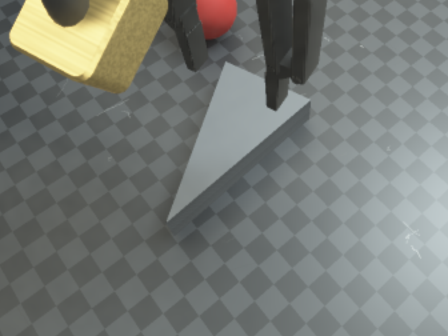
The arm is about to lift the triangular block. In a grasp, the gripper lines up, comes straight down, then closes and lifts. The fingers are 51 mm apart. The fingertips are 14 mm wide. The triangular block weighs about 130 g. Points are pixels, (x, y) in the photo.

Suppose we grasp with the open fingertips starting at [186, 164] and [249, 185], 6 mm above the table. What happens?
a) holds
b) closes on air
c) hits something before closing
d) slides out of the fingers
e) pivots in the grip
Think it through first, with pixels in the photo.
Way in: clear.
The fingers overlap it by 22 mm from their tips.
Width at the pads: 34 mm
Once gripped, the pads press on it about 15° from head-on.
Weight: about 130 g
Center of mass: [239, 131], 36 mm horizontally from the middle of where it's gripped
The pads can hold that.
Answer: a
